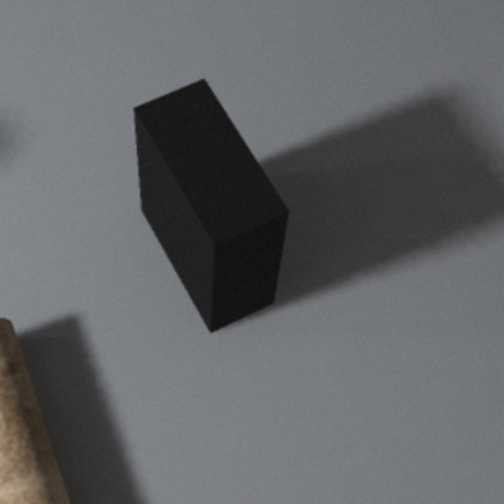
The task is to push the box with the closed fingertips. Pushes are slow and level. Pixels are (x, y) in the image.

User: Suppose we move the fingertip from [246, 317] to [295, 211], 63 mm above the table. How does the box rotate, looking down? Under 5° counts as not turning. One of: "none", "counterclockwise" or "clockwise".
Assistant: counterclockwise
